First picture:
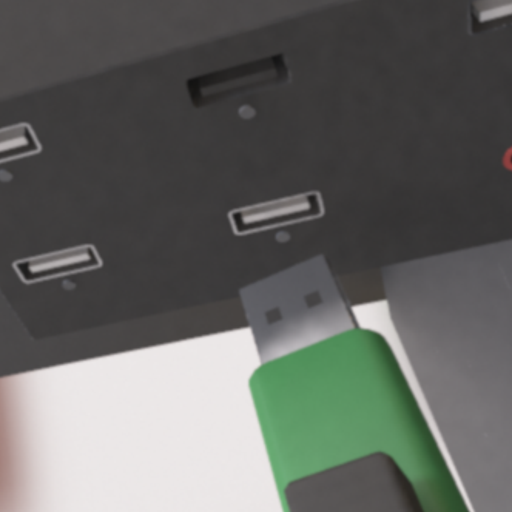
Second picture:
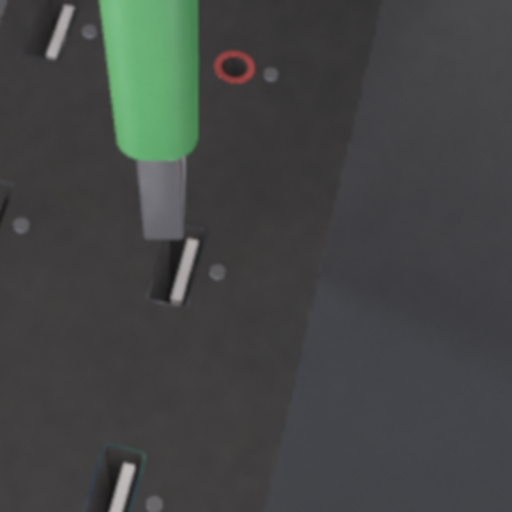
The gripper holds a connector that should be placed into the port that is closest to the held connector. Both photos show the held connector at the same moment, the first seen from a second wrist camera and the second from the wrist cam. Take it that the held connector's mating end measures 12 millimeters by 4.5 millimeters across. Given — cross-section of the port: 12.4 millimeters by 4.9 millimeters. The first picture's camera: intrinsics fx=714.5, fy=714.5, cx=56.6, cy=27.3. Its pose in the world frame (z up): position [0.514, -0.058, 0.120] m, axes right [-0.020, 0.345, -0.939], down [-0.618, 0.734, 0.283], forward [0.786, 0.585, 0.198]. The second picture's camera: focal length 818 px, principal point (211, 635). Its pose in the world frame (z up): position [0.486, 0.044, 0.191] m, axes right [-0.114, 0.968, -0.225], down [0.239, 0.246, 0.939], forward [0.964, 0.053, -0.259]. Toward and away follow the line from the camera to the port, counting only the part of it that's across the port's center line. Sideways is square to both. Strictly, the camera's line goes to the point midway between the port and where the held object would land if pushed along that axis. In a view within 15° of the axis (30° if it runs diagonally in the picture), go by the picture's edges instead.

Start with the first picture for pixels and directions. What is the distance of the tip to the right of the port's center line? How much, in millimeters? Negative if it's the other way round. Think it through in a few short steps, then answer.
Tip at (286, 280), port at (276, 213)
Gap along the axis ≈ 11.9 mm
Pushed straight in, it lands at (265, 209)
Its miss has a component of 9.5 px to the left
Scale that way ≈ 7.06 px/mm
Offset = 9.5 / 7.06 = 1.3 mm
So: -1.3
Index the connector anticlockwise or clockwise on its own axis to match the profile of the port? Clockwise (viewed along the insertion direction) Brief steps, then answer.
Across its tip, its midline runs from (245, 298) to (329, 262)
Matched to the port, that would run from (241, 291) to (332, 268)
So it's rolled about 13° anticlockwise
So: Clockwise
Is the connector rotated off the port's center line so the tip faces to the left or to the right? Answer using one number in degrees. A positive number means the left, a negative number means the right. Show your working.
Tip at (286, 280)
20 mm back along its center line: (343, 432)
If it were straight, that would be at (335, 440)
The difference has a component of 9.8 px to the right
At about 9.6 px/mm, that's 9.8 / 9.6 = 1.0 mm
Its rear end leans asin(1.0 / 20) = 3° that way, so its tip points to the left
So: 3
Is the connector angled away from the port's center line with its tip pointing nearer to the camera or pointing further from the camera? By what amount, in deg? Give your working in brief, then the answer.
If it were straight, the connector would be seen about 56° from end-on
It's seen about 52° from end-on
Its rear end leans 56 - 52 = 4° nearer to the camera, so its tip points further from the camera
So: Further, 4°
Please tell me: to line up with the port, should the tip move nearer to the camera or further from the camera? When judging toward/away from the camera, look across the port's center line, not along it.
Further
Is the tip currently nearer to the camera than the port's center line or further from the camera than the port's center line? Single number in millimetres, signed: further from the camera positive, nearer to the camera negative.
-1.5
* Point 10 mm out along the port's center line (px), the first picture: (295, 272)
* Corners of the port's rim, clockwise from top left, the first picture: (230, 212), (316, 192), (322, 214), (237, 233)
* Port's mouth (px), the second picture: (178, 263)
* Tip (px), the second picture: (165, 199)
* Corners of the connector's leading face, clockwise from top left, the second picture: (146, 159), (184, 159), (183, 240), (144, 240)
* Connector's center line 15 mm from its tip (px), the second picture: (156, 74)
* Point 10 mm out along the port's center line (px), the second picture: (179, 205)
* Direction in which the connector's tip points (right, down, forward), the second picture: [0.00, 0.32, 0.95]
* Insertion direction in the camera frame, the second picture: [-0.06, 0.25, 0.97]
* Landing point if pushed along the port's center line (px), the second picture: (164, 269)
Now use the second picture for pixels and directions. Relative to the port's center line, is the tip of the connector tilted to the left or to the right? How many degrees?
Right, 3°
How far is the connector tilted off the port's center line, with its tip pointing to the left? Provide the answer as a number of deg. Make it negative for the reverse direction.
-3
